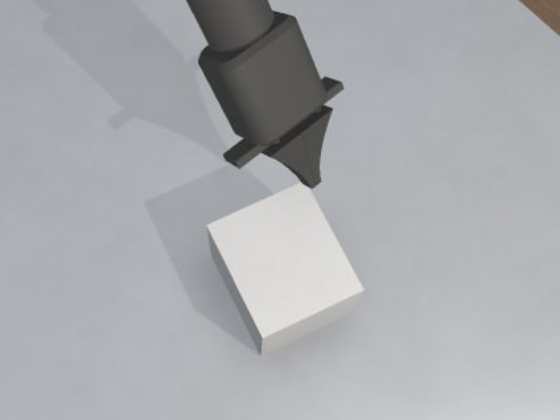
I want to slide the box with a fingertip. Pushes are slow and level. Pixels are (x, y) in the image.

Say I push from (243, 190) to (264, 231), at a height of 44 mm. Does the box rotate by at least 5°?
No
